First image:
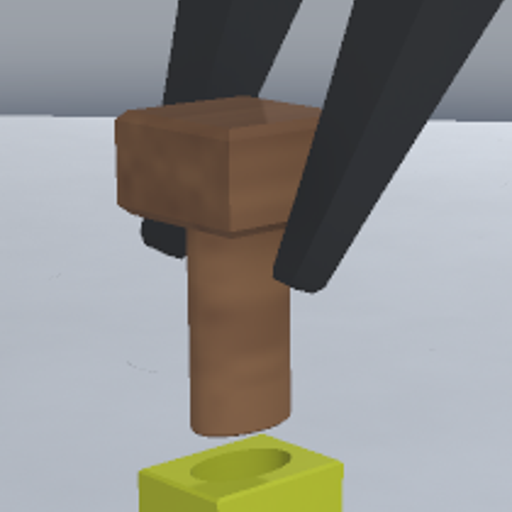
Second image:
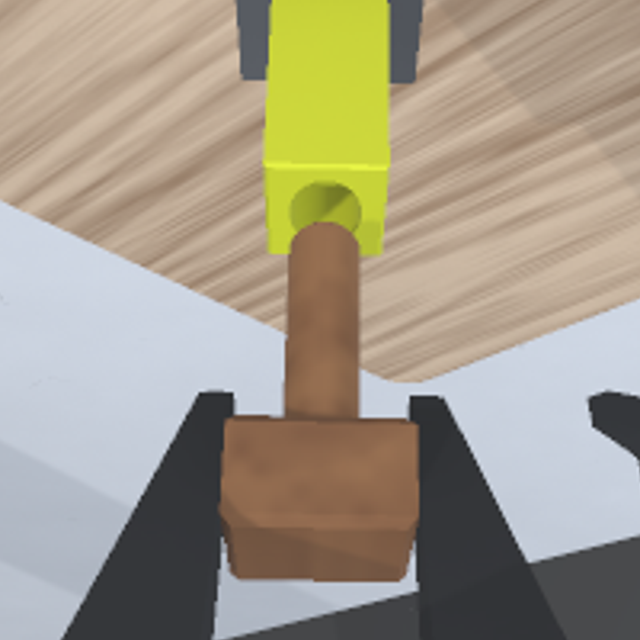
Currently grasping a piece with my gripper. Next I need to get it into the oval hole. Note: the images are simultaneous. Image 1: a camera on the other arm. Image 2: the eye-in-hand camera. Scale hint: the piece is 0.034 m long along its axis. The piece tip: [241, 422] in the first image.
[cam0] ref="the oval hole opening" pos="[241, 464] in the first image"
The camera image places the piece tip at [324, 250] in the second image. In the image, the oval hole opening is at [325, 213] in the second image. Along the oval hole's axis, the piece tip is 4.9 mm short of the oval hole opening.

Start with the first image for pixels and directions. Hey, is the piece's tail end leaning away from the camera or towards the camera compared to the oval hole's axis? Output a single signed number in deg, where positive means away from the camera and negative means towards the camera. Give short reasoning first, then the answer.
Tip at [241, 422]
30 mm back along its center line: [238, 153]
If it were straight, that would be at [238, 153]
The difference has a component of 0.0 px towards the camera
At about 1.63 px/mm, that's 0.0 / 1.63 = 0.0 mm
Its tail end leans asin(0.0 / 30) = 0° that way
Answer: 0
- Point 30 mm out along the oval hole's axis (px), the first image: [238, 200]
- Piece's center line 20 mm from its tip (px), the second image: [321, 417]
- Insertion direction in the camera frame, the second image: [0.01, -0.84, 0.54]
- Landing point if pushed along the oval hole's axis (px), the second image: [325, 213]
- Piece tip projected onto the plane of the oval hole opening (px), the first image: [241, 464]
